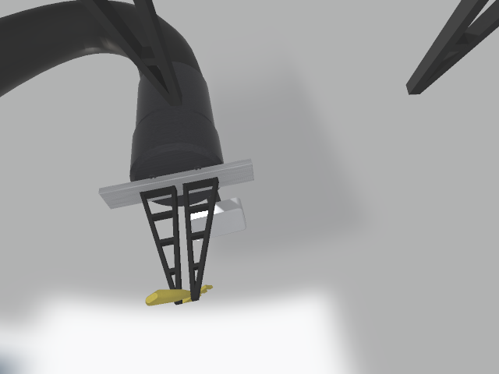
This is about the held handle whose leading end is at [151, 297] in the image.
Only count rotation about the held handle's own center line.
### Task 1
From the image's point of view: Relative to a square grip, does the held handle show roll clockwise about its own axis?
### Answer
no
